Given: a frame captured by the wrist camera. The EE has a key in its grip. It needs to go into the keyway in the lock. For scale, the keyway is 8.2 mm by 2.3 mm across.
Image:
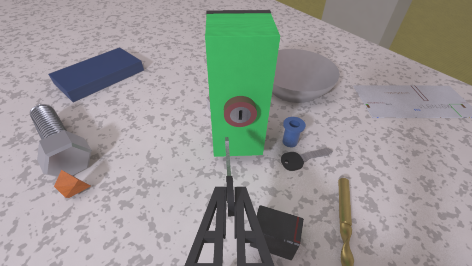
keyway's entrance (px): (240, 115)
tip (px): (226, 138)
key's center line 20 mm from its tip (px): (228, 164)
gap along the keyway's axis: 19.6 mm
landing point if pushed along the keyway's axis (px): (225, 116)
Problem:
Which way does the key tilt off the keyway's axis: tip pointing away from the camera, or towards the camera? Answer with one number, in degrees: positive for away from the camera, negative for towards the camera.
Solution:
0
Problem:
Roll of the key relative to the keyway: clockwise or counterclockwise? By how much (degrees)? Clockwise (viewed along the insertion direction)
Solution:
1° counterclockwise
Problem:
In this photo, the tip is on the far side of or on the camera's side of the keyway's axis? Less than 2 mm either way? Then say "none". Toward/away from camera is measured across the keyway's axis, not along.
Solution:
none
